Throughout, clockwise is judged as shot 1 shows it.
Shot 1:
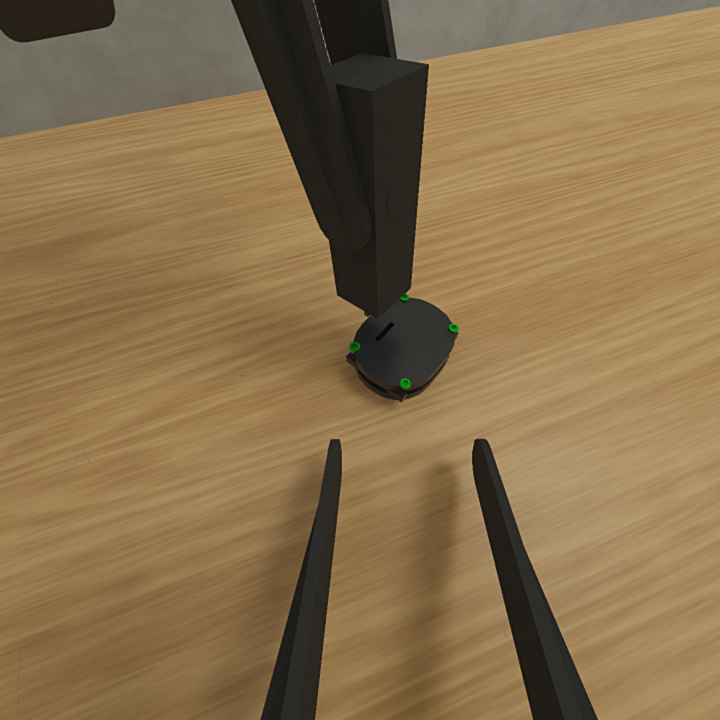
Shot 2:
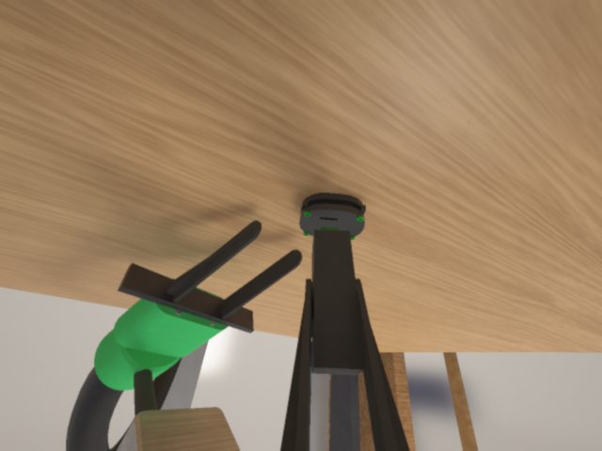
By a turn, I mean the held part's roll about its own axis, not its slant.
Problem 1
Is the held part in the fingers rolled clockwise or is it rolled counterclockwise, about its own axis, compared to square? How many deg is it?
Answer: clockwise, 5°
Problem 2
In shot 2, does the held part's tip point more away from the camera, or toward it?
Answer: away
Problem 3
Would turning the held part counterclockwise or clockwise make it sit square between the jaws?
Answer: counterclockwise
